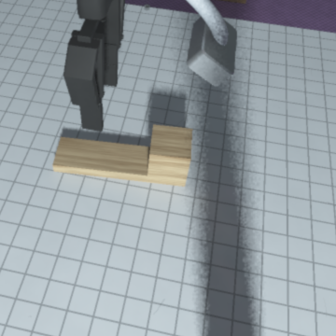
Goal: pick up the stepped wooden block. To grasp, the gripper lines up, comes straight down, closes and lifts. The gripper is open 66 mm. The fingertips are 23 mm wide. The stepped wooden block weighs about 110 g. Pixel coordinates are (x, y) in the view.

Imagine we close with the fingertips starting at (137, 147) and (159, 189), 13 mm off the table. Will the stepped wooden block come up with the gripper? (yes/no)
no
